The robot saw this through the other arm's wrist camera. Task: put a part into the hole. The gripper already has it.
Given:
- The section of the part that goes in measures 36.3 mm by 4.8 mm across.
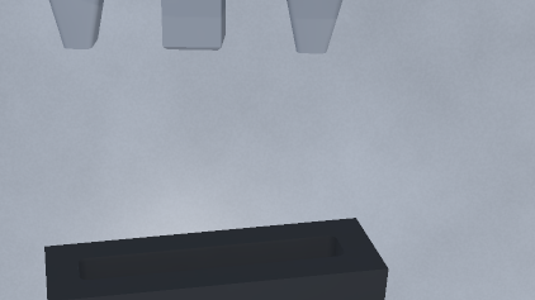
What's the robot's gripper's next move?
Turn the part 16 degrees counterclockwise, as seen from its back end. Move the part 2 mm right and 2 mm closer to the camera. Then slide it straight in.
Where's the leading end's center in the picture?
x=194, y=44
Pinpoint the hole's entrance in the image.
x=211, y=257
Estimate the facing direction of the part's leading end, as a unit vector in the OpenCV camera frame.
[0.03, 0.81, 0.58]
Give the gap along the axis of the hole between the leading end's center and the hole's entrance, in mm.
29 mm
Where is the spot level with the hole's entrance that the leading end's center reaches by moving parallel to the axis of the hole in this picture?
x=197, y=249
